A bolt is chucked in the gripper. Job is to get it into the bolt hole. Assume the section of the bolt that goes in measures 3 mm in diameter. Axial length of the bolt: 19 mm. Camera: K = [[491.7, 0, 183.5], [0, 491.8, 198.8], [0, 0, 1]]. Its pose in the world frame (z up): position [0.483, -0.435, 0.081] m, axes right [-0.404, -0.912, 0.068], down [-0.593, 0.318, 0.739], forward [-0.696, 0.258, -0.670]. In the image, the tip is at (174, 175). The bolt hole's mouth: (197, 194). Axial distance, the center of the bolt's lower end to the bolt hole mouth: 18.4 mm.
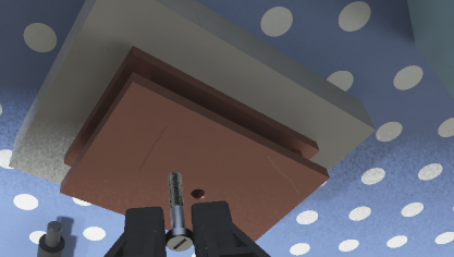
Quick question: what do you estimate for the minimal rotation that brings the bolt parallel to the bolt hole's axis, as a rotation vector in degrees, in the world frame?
[0, 1, 0]
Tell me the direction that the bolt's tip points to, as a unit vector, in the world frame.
[0.02, -0.01, -1.00]
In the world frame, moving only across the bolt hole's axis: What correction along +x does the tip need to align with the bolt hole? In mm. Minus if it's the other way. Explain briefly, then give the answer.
Move right ≈ 5.4 mm, along [-0.34, -0.94, 0.00]
Move to the far side ≈ 27.0 mm, along [-0.94, 0.34, 0.00]
x: 5.4 × -0.34 + 27.0 × -0.94 = -27.2 mm
So: -27.2
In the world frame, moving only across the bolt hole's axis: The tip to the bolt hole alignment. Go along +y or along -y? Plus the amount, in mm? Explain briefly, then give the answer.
Move right ≈ 5.4 mm, along [-0.34, -0.94, 0.00]
Move to the far side ≈ 27.0 mm, along [-0.94, 0.34, 0.00]
y: 5.4 × -0.94 + 27.0 × 0.34 = 4.1 mm
So: 4.1 mm +y
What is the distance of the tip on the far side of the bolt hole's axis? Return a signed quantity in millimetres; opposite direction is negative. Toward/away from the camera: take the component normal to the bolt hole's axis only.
-27.0
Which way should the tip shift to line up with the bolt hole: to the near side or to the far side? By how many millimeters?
27.0 mm to the far side
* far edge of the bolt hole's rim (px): (198, 199)
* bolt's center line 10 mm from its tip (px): (177, 210)
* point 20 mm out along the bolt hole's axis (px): (204, 250)
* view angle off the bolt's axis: 46°
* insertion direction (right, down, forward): [-0.07, -0.74, 0.67]
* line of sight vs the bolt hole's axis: 48°
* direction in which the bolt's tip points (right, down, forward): [-0.07, -0.75, 0.65]
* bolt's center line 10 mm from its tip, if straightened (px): (177, 209)
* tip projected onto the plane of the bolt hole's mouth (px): (170, 123)
